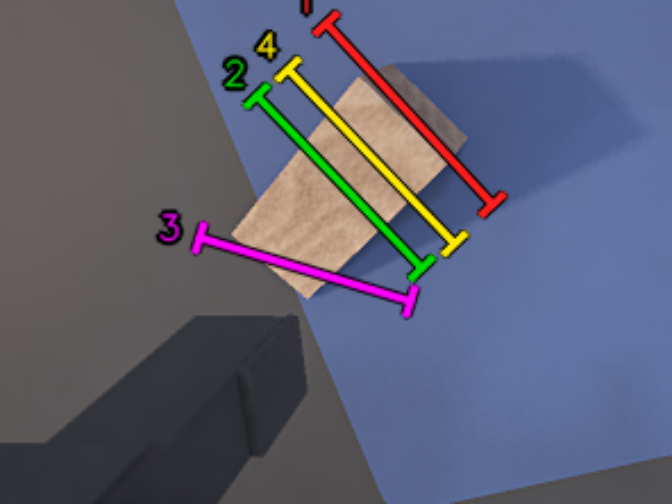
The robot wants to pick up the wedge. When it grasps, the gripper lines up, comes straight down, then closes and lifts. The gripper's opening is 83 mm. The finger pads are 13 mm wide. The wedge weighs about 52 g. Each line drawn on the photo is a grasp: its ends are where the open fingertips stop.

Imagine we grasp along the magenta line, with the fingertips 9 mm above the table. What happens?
It slips out of the fingers as they lift.
